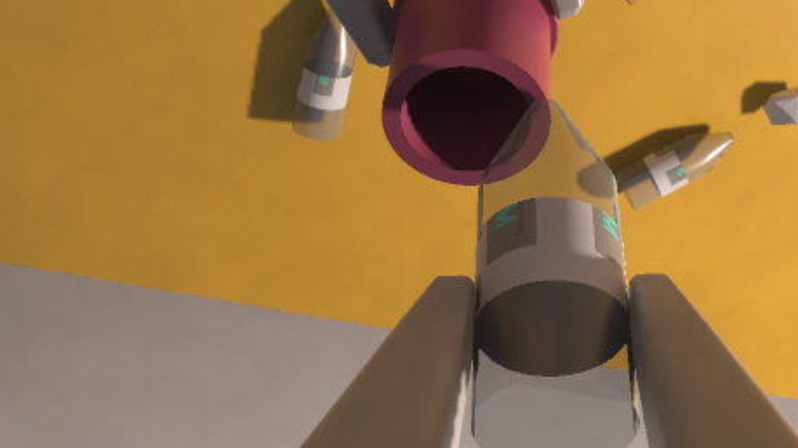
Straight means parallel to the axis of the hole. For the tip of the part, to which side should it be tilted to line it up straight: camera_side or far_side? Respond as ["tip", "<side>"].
["tip", "far_side"]

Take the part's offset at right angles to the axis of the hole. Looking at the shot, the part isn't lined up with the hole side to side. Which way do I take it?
Left

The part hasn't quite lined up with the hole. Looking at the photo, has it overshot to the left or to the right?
It has overshot to the right.

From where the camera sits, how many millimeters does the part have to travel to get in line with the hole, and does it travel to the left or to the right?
12 mm, to the left

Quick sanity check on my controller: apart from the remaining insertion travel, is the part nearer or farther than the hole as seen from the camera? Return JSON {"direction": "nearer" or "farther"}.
{"direction": "nearer"}

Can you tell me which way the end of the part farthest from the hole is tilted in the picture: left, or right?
Right

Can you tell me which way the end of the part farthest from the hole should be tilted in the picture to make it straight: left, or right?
Left
